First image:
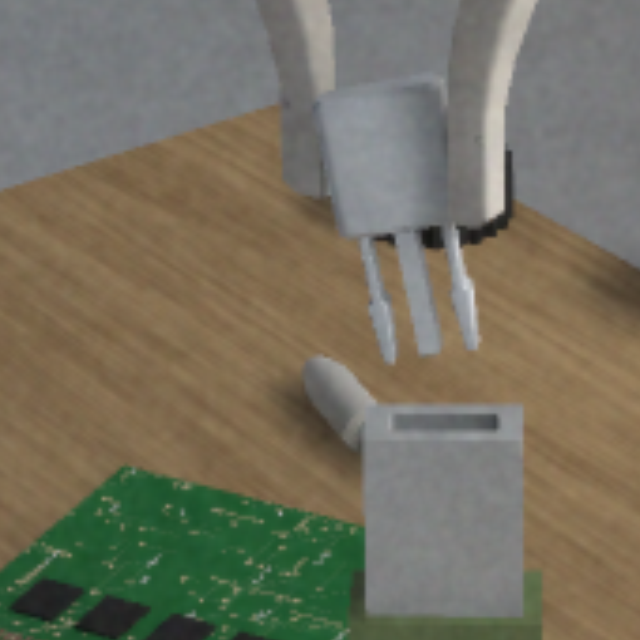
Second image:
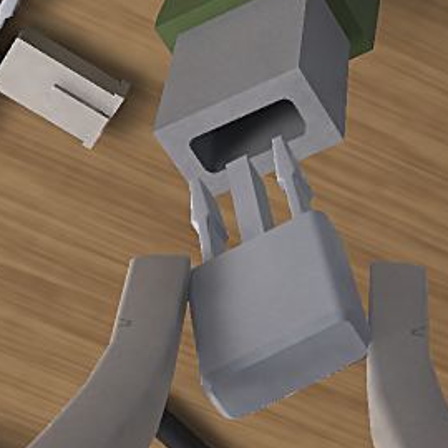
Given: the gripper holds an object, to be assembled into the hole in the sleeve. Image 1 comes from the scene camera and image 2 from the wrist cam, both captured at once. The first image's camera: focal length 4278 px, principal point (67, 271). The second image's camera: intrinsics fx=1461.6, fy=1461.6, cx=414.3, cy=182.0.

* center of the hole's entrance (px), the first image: (443, 422)
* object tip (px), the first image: (432, 351)
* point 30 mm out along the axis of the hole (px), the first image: (441, 244)
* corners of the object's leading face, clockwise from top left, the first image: (388, 353), (479, 338), (476, 349), (384, 364)
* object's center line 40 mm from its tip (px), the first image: (380, 106)
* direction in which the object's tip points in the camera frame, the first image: [0.22, 0.94, 0.25]
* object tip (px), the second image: (244, 171)
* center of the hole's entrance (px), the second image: (248, 136)
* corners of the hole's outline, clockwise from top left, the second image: (185, 141), (288, 95), (311, 131), (209, 176)
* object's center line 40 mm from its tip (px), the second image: (285, 353)
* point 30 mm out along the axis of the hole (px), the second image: (228, 258)
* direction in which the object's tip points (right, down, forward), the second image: [-0.22, -0.54, 0.81]
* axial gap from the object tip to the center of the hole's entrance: 13 mm
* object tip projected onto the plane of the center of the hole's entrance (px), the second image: (252, 124)
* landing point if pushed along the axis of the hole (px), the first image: (433, 426)
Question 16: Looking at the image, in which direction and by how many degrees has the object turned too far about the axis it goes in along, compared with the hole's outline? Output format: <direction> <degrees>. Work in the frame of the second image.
clockwise 3
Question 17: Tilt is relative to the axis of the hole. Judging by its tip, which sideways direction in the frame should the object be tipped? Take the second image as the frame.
Right
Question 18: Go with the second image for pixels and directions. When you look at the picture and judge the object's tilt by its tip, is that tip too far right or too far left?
The tip is too far left.
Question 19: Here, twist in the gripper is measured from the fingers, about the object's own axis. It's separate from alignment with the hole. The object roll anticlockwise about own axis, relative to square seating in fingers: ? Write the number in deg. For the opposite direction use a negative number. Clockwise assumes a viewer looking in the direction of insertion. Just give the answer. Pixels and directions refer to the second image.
26
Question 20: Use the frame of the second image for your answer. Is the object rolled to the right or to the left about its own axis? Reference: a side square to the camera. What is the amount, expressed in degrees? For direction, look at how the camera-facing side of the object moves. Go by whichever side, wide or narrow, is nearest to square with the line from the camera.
left, 17°
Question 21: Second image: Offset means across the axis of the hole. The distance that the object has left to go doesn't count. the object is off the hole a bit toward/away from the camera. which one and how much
toward, 2 mm
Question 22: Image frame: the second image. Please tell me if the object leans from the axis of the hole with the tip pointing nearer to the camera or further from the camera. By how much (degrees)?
further, 3°
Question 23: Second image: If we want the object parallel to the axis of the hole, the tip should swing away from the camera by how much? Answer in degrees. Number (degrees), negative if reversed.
-3
